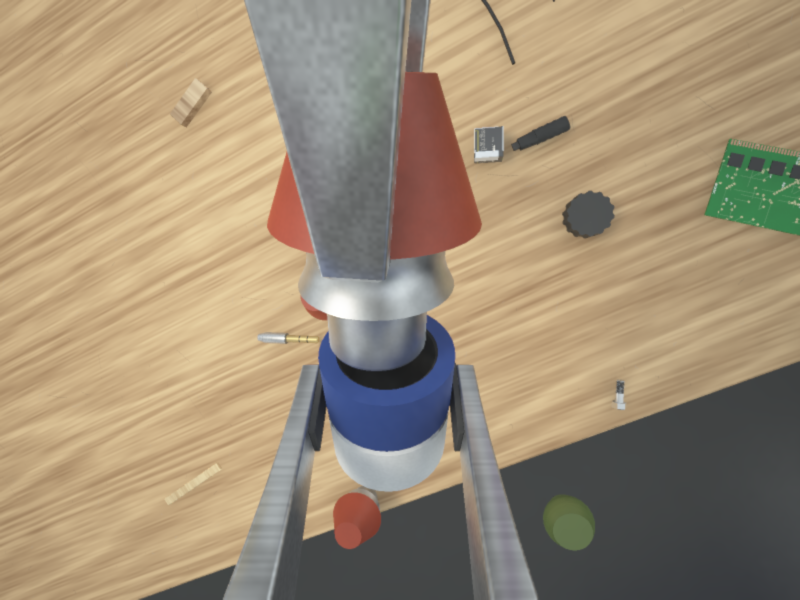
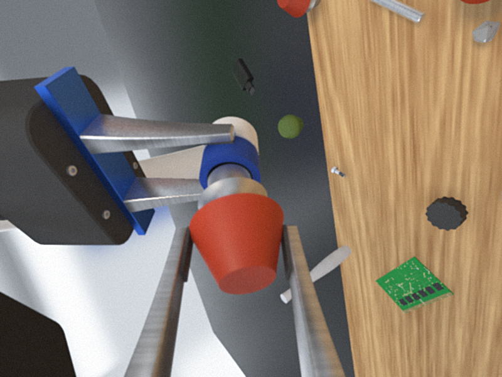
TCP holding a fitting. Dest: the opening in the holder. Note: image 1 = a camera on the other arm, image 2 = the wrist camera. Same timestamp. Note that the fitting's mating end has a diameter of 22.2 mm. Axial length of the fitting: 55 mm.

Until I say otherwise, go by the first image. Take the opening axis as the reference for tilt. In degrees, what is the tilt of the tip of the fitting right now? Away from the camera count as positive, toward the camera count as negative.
-8.8°
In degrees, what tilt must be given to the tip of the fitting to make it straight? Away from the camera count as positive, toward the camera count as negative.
+8.8°
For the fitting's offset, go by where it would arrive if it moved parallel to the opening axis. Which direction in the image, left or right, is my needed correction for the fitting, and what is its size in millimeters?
Right, 2.1 mm
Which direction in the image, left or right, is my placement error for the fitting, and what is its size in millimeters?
Left, 2.1 mm
